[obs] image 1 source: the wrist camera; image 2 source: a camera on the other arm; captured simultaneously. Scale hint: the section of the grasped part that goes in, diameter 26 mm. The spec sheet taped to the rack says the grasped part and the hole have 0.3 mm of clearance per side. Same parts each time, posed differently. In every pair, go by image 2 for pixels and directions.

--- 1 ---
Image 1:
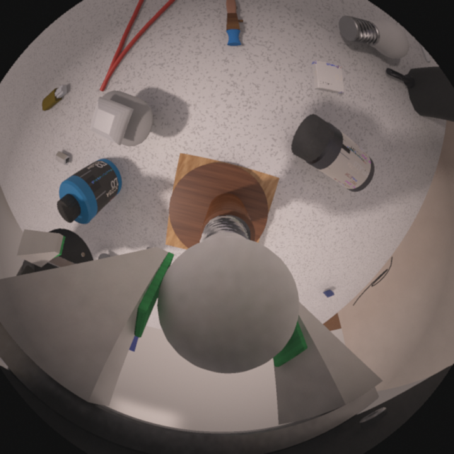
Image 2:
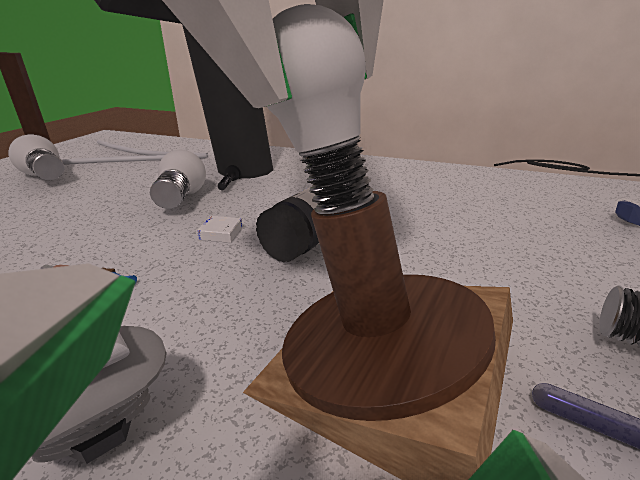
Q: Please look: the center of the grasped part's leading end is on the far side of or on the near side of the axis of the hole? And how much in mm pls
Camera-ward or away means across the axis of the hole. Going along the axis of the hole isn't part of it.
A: 1.8 mm to the near side

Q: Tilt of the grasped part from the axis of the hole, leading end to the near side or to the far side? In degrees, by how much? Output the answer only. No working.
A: 1 degree to the near side

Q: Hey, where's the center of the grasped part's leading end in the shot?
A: (344, 204)

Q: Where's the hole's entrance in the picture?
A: (347, 203)

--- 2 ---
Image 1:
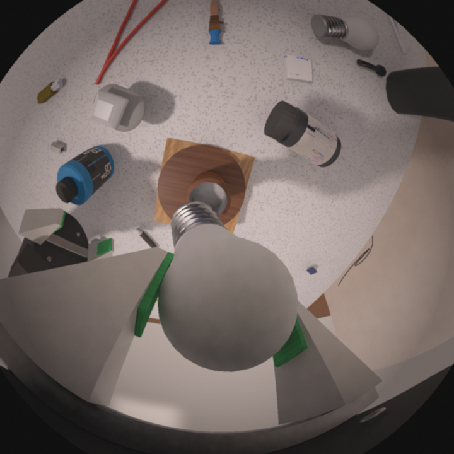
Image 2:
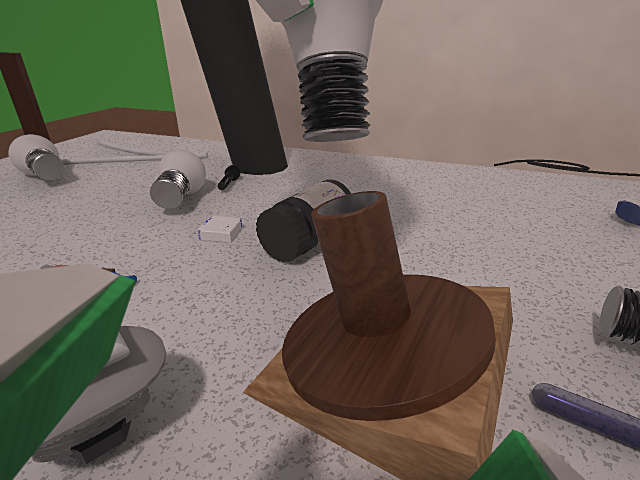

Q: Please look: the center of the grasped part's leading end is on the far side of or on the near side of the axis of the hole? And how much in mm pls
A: 8.5 mm to the near side

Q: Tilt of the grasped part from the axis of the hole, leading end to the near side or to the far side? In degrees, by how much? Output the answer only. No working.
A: 12 degrees to the near side

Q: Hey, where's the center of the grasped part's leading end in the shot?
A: (336, 137)

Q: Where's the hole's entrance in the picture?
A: (347, 203)

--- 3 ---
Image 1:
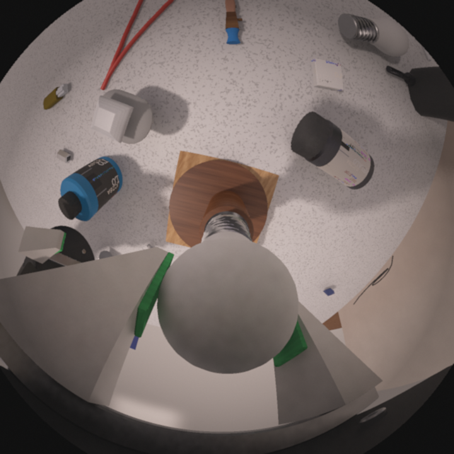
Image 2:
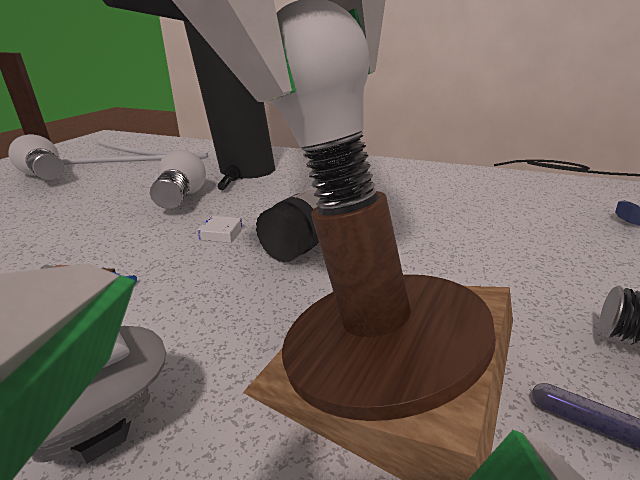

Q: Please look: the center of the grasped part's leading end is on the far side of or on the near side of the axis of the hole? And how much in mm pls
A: 0.0 mm

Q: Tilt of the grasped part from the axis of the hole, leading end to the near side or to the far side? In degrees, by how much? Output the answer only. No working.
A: 0 degrees

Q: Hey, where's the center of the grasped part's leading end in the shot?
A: (346, 199)

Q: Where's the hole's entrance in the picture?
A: (347, 203)
